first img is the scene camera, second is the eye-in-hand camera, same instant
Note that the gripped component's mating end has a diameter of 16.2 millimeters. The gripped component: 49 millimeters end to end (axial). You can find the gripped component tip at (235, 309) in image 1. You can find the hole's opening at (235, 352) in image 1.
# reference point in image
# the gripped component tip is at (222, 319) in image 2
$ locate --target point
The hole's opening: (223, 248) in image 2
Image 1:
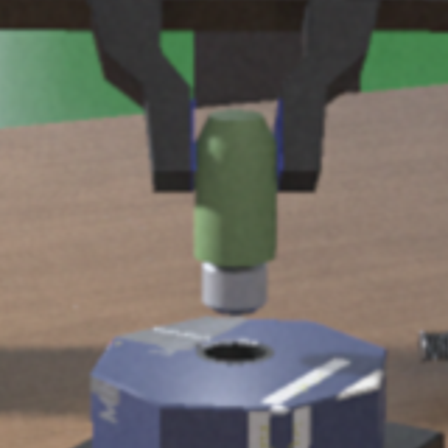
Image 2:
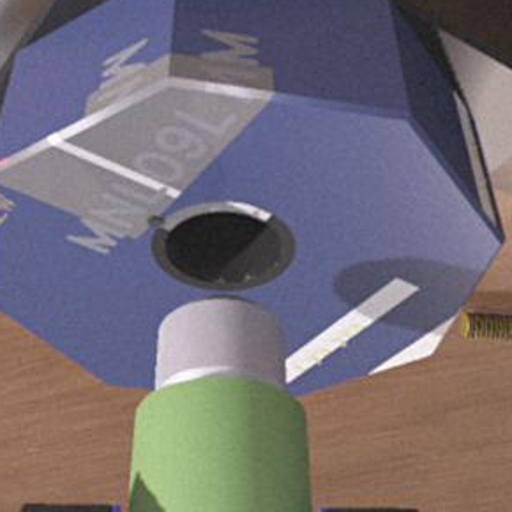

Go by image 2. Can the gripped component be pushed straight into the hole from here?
Yes. It's lined up and straight, so guide it straight in.
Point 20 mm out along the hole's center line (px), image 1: (235, 276)
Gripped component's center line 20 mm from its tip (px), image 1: (235, 231)
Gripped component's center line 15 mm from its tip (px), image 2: (220, 428)
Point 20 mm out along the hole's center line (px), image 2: (221, 379)
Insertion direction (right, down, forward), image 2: [0.02, -0.68, 0.73]
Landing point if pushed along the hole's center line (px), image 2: (223, 248)
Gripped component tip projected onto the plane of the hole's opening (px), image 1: (235, 352)
